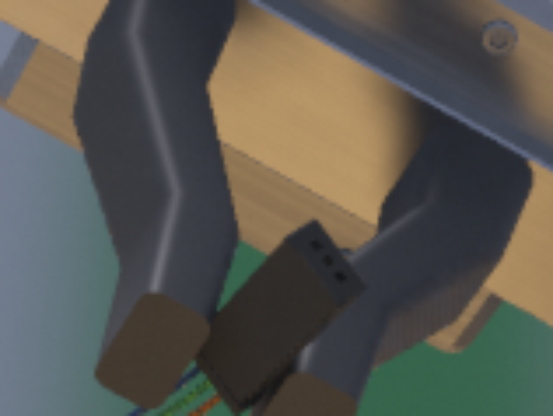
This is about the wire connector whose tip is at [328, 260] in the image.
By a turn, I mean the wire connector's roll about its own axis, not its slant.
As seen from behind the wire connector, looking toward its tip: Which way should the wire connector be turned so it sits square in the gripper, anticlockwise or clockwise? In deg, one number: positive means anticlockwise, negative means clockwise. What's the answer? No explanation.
-29
